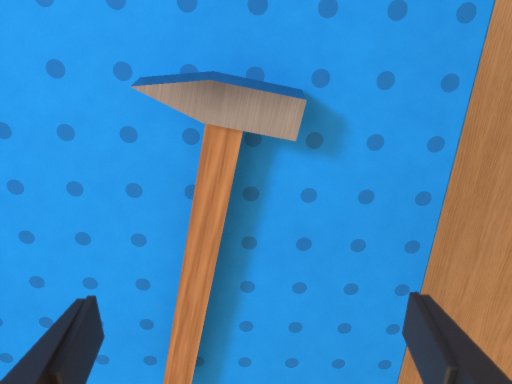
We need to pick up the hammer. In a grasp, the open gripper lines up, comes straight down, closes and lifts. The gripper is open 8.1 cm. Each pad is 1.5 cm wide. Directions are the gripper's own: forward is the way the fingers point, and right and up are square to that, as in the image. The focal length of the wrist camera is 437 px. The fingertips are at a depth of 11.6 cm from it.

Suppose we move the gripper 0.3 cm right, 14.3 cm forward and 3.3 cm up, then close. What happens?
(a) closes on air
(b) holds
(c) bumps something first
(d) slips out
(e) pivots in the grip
c

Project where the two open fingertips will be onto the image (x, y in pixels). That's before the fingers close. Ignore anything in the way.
[179, 78] and [333, 77]

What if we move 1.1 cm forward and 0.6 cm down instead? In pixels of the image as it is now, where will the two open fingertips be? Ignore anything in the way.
[115, 307] and [390, 304]
